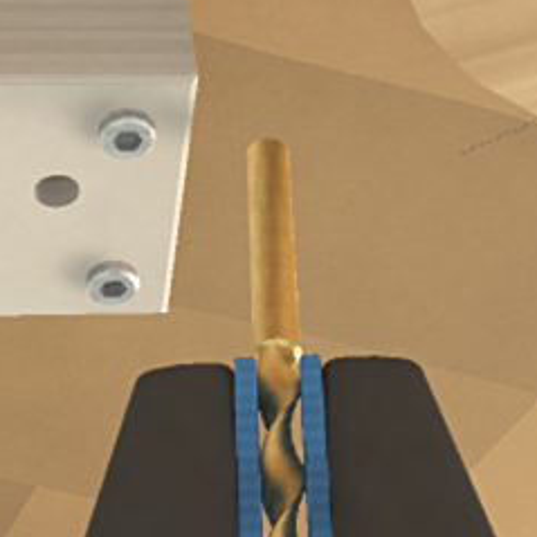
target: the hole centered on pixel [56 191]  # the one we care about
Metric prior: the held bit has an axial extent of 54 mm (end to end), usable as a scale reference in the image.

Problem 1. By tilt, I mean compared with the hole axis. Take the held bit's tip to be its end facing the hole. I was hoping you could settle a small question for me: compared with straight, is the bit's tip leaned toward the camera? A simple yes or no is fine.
No
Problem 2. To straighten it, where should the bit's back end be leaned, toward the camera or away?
It should be leaned away from the camera.
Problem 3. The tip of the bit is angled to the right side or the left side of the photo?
It is angled to the right side.
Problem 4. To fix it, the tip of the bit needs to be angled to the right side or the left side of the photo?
It needs to be angled to the left side.
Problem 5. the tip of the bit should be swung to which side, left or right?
left
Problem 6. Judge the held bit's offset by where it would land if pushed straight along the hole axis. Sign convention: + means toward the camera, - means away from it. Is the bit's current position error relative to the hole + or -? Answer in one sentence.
The error is +.
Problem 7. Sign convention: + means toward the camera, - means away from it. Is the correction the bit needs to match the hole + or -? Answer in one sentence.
The correction is -.
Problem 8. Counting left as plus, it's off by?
-18.1 mm
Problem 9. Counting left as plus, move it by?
18.1 mm
